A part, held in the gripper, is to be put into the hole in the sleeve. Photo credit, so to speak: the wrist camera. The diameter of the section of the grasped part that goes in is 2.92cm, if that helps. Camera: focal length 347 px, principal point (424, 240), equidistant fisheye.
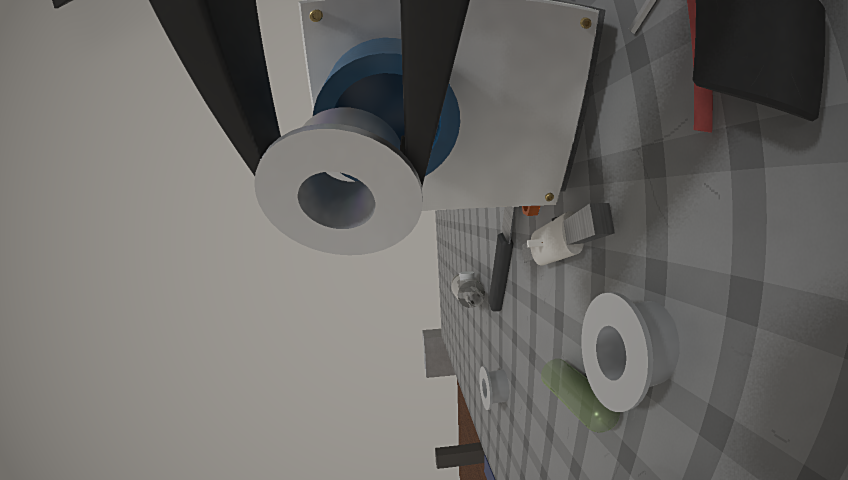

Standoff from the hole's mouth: 7.6 mm
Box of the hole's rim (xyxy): [331, 73, 440, 171]
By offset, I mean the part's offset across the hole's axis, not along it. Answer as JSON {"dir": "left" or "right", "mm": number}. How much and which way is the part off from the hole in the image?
{"dir": "left", "mm": 9.5}
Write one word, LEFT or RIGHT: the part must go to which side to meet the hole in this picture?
RIGHT
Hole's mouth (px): (386, 125)
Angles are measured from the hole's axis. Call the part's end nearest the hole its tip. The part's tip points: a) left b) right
b
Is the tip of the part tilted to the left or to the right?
The tip is tilted to the right.
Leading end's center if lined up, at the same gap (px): (386, 137)
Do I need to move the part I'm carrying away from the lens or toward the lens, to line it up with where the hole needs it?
I need to move it toward the lens.
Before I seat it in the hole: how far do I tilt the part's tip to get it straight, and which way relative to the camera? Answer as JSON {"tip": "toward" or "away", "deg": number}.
{"tip": "away", "deg": 7.9}
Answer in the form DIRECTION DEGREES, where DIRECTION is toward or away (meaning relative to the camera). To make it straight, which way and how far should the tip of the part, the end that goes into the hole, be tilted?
away 7.9
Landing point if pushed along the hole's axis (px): (350, 142)
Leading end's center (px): (348, 155)
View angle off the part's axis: 37.8°
